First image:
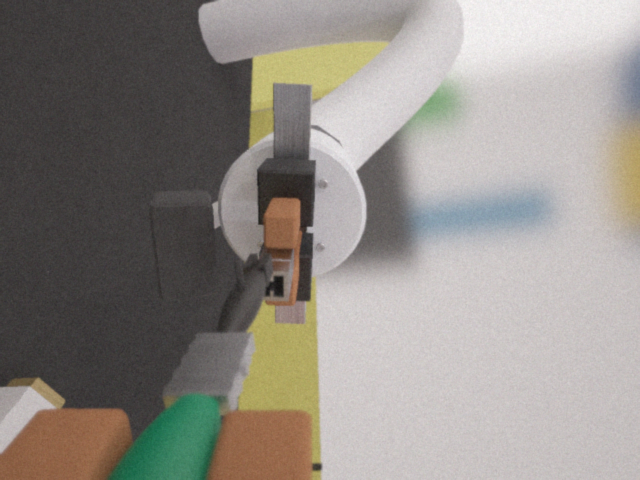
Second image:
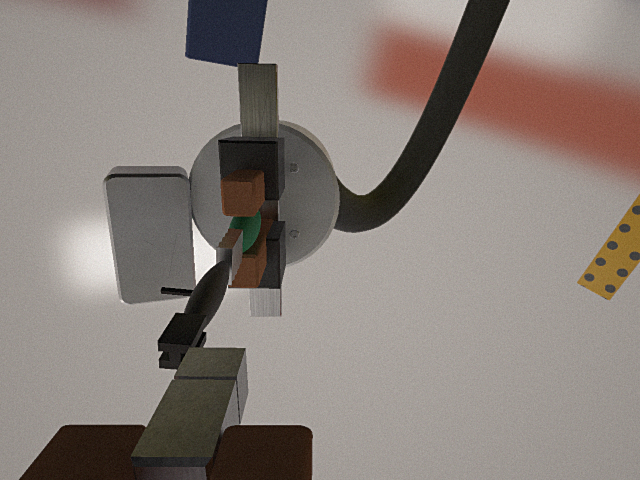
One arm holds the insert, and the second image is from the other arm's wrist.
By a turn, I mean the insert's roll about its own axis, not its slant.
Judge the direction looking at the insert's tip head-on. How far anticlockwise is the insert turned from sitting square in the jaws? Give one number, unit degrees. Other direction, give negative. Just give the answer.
-5

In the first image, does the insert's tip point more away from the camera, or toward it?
away

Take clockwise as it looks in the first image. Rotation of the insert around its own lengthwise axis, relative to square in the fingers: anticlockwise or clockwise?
anticlockwise
